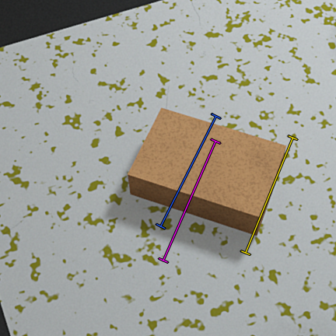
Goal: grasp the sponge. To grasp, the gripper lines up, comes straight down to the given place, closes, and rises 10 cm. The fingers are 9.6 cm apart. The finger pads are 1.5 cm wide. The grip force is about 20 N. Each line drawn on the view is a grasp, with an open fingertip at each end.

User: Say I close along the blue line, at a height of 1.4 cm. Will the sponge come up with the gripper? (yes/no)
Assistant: yes
